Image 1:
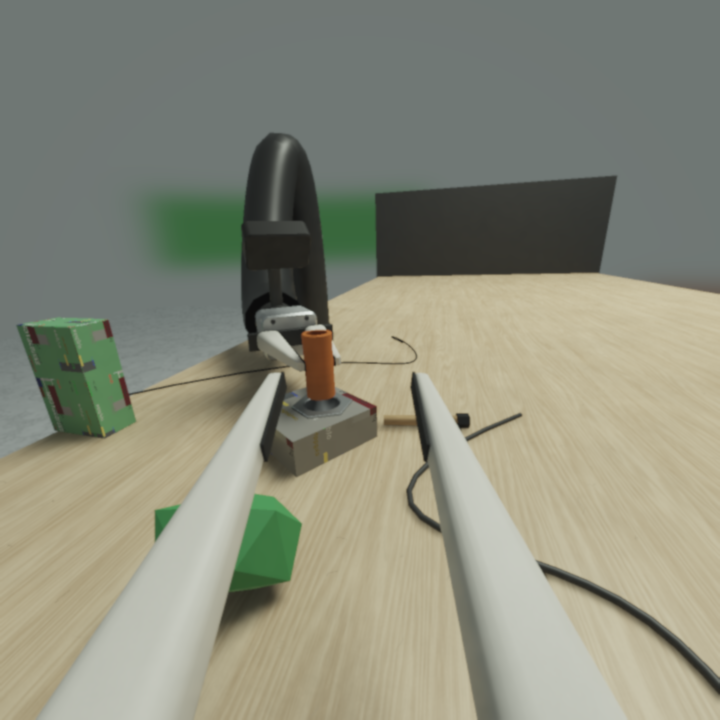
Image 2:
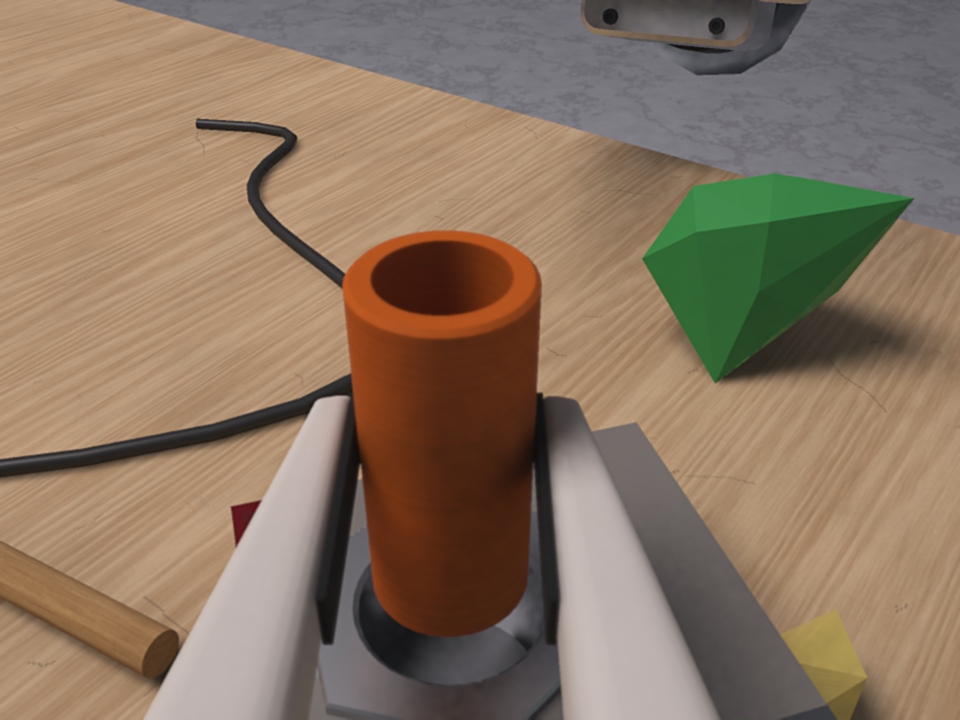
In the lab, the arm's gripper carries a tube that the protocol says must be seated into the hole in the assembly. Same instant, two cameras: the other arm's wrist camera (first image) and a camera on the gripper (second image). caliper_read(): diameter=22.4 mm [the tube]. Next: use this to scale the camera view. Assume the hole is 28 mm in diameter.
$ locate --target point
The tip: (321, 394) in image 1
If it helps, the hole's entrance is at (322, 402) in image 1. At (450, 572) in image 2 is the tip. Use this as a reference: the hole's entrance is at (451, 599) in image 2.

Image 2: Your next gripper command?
It's lined up and straight, so push it straight in.
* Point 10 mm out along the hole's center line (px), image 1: (321, 391)
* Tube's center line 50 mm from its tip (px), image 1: (316, 332)
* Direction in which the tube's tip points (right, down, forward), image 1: [0.04, 0.95, 0.31]
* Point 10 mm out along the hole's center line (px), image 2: (450, 554)
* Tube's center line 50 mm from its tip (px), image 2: (442, 276)
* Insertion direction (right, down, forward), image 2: [0.00, 0.80, 0.60]
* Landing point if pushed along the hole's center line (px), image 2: (451, 603)
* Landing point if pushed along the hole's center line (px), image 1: (321, 402)
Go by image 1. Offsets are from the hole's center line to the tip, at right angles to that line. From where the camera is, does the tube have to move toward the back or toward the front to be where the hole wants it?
front
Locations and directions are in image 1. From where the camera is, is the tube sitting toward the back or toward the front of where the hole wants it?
back
